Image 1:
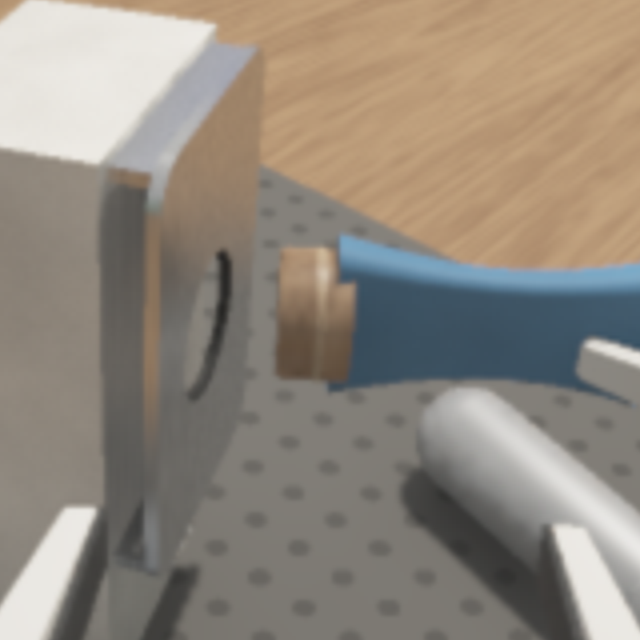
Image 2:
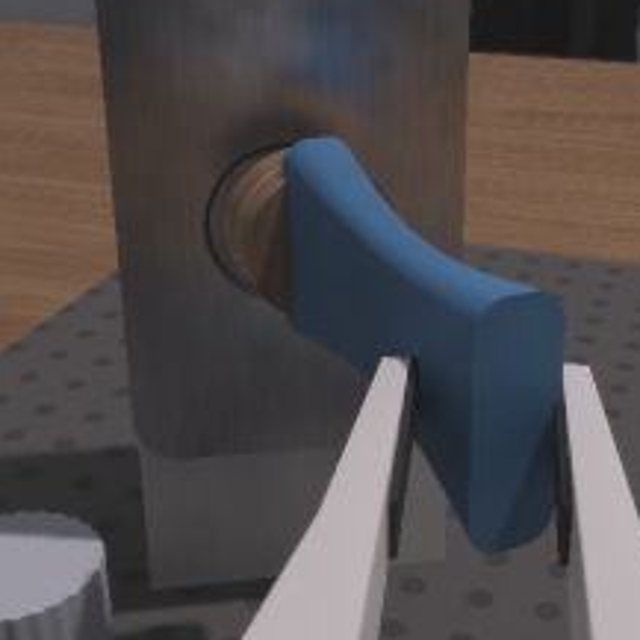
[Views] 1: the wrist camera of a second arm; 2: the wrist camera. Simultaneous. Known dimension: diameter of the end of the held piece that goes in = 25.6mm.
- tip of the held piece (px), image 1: [277, 312]
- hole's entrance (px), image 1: [209, 325]
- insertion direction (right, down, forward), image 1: [-0.97, -0.21, 0.15]
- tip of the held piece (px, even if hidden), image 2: [296, 218]
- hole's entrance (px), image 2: [291, 225]
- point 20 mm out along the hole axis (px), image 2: [300, 267]
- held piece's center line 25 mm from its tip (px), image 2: [350, 269]
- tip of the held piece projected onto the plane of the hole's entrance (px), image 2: [291, 192]
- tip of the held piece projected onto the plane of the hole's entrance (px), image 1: [210, 298]
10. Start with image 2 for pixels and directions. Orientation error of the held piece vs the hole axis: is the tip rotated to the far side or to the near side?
near side
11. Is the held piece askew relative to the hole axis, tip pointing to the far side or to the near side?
near side
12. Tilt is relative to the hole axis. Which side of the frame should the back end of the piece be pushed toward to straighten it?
Left
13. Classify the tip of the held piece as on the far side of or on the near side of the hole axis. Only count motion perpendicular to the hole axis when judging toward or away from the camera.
near side
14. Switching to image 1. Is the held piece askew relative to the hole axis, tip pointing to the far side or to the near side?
near side
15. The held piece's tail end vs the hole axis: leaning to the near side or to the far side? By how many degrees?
12° to the far side
